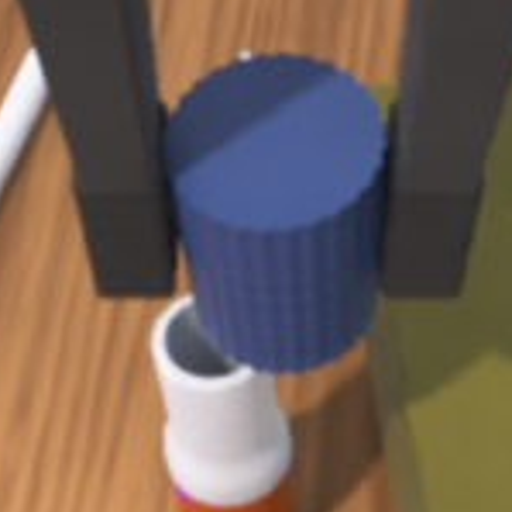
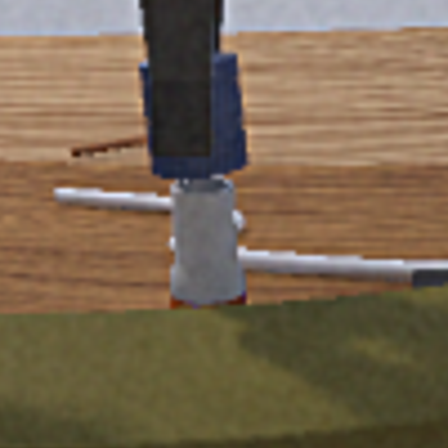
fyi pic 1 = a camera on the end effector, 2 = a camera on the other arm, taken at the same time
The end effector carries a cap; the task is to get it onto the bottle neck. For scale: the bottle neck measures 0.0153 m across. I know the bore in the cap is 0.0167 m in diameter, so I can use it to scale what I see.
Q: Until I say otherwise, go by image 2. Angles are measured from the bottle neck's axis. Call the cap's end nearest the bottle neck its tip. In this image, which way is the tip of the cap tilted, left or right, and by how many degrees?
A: Right, 3.4 degrees

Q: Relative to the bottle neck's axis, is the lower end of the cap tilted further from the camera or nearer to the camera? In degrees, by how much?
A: nearer, 1.6°

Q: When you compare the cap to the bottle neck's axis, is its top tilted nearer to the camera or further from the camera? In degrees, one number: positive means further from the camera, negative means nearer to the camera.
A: 1.6

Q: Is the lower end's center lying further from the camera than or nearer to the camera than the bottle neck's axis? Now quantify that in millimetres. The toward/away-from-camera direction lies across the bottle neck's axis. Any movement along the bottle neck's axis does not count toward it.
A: nearer, 9.5 mm

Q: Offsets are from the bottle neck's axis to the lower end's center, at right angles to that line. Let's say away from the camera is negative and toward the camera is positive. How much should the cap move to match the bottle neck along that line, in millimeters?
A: -9.5 mm

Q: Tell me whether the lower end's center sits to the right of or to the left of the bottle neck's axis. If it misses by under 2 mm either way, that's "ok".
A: ok

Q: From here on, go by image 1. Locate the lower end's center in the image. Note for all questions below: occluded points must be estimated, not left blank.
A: (285, 294)

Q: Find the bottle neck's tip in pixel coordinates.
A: (212, 337)

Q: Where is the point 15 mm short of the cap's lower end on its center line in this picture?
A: (278, 209)

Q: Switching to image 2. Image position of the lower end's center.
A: (199, 167)

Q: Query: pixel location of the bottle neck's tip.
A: (202, 185)

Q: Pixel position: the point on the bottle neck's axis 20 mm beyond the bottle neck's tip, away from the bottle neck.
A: (198, 103)

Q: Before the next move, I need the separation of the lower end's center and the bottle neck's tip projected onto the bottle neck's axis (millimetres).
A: 7.2 mm

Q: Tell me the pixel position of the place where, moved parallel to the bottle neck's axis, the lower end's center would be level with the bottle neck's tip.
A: (201, 197)

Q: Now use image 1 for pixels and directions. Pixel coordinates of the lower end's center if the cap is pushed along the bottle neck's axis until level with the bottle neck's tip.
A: (287, 332)

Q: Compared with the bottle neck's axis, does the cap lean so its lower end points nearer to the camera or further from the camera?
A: further

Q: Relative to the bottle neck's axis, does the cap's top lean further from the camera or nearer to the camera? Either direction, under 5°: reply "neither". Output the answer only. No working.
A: neither
